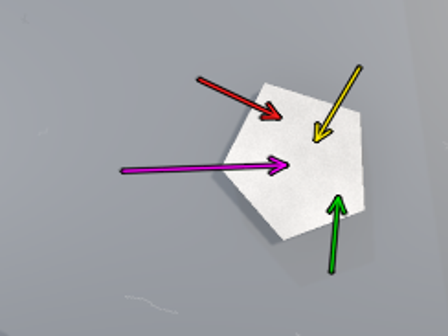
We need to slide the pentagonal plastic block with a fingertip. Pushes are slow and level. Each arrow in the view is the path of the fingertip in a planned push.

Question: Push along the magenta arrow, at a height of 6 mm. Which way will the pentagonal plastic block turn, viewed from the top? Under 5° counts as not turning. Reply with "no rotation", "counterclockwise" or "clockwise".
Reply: no rotation
